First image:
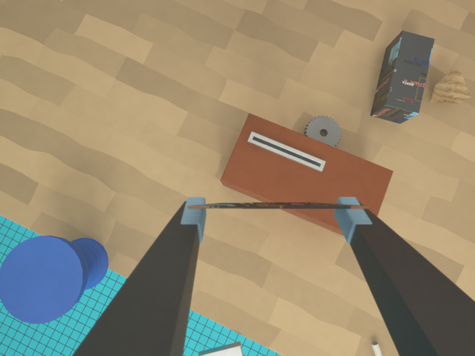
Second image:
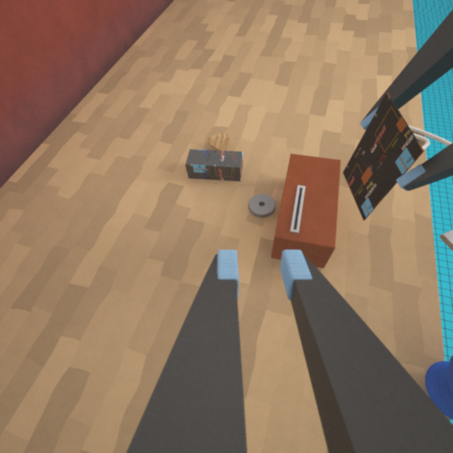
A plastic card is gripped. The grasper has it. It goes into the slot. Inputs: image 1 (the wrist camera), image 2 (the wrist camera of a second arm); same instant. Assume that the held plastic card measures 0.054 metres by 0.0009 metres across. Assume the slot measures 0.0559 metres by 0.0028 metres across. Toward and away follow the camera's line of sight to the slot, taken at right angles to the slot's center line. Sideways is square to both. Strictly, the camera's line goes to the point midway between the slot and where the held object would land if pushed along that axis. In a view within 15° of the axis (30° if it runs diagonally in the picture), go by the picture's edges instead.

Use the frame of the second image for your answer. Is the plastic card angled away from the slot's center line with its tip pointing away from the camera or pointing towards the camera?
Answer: Away

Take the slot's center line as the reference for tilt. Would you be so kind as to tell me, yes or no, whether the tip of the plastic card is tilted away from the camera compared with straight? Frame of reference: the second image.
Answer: Yes

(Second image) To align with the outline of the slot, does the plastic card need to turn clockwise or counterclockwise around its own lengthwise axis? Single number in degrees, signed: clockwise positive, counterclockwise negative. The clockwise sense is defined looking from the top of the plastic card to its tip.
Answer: +22.7

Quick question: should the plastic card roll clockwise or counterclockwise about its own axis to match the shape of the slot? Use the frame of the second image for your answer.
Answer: Clockwise

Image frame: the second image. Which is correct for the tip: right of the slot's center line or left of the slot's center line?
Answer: Right

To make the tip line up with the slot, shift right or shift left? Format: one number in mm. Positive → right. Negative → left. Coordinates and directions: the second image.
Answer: -44

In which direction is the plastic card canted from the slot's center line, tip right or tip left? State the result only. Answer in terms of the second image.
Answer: Left

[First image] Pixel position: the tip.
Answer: [267, 203]

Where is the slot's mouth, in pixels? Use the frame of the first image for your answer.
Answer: [286, 151]

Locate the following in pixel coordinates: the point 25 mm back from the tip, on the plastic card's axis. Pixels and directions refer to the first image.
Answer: [269, 203]

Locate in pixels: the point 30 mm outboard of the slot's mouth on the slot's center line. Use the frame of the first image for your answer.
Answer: [295, 141]

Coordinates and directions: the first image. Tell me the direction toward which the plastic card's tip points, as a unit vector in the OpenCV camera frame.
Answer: [0.09, 0.08, 0.99]

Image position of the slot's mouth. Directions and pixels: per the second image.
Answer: [298, 207]

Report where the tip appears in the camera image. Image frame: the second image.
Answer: [352, 195]

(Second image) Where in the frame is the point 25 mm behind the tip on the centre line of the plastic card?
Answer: [364, 178]

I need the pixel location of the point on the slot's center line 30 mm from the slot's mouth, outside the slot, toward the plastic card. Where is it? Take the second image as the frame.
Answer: [303, 188]

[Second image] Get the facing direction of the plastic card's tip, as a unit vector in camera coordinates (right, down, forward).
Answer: [0.03, 0.46, 0.89]

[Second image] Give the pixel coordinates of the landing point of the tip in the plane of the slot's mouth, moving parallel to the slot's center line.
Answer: [342, 216]

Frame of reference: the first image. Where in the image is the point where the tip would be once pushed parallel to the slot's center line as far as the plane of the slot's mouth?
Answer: [262, 203]

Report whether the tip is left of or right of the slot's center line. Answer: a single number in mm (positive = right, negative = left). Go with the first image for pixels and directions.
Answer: -19

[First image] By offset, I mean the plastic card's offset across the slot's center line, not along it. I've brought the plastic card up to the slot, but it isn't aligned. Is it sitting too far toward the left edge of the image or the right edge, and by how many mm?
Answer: The left edge, 19 mm

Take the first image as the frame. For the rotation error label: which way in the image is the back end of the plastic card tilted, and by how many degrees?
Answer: Left, 5.0°
